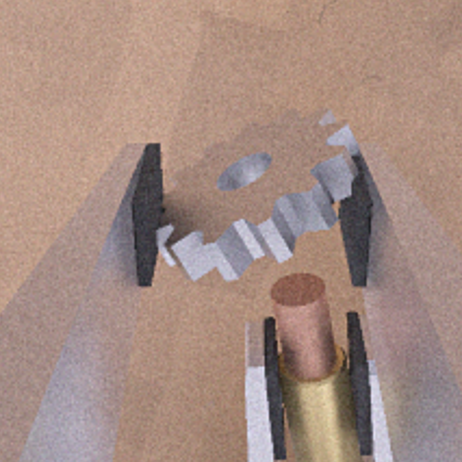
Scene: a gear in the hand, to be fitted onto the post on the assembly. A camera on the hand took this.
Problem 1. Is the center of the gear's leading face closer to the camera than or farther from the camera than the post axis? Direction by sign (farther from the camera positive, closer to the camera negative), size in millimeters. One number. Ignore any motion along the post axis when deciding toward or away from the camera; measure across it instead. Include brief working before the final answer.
Leading end at (263, 205), post at (297, 289)
Gap along the axis ≈ 17.1 mm
Pushed straight on, it lands at (278, 280)
Its miss has a component of 12.4 px farther from the camera
Scale that way ≈ 3.13 px/mm
Offset = 12.4 / 3.13 = 4.0 mm
Final answer: 4.0
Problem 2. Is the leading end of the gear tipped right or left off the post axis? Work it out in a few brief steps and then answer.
Leading end at (263, 205)
10 mm back along its center line: (238, 162)
If it were straight, that would be at (253, 157)
The difference has a component of 16.1 px left
At about 5.57 px/mm, that's 16.1 / 5.57 = 2.9 mm
Its tail end leans asin(2.9 / 10) = 17° that way, so its leading end points right
Final answer: Right
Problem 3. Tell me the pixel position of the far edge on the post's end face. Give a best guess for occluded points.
(294, 273)
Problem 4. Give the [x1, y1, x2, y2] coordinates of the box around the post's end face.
[270, 272, 325, 306]
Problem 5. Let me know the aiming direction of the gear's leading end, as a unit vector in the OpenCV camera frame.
[0.47, 0.80, 0.37]
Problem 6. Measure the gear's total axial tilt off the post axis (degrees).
17°
